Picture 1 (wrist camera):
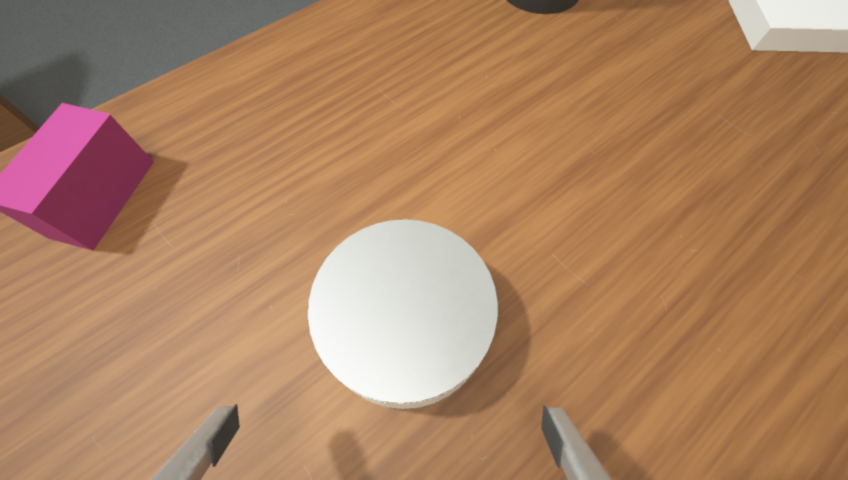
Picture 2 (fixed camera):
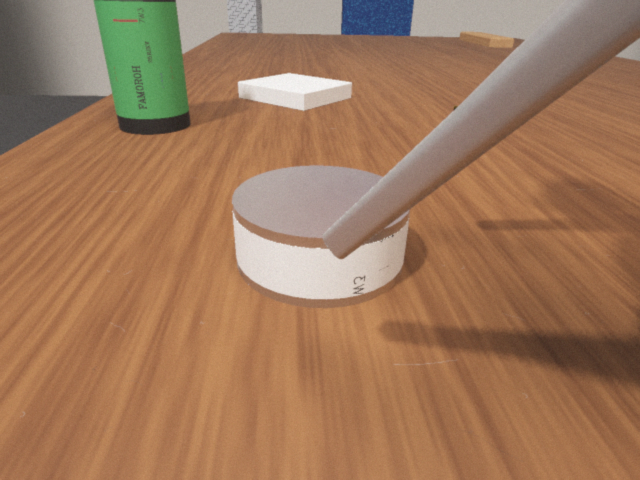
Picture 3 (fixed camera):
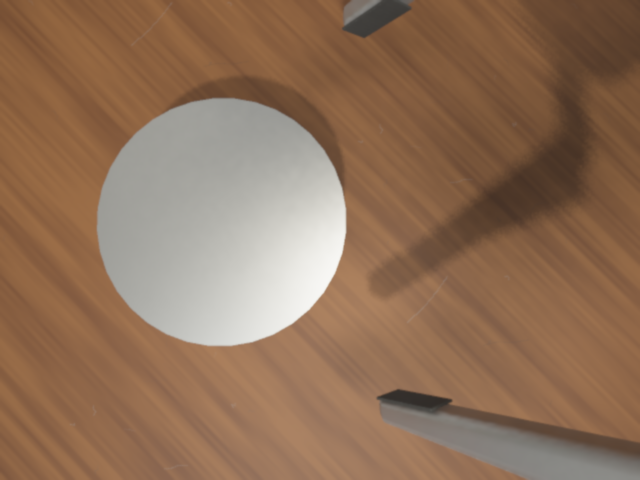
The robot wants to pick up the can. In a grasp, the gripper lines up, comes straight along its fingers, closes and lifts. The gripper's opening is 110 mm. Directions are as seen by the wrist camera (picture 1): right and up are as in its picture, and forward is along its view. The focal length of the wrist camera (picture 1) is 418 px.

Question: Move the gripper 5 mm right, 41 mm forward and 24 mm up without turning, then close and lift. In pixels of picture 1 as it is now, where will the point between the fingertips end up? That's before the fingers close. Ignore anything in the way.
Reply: [409, 326]

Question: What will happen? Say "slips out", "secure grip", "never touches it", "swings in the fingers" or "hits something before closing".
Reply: secure grip

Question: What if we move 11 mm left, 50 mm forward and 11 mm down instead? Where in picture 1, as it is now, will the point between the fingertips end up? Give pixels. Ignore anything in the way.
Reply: [377, 394]

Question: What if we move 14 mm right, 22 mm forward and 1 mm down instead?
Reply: [427, 396]
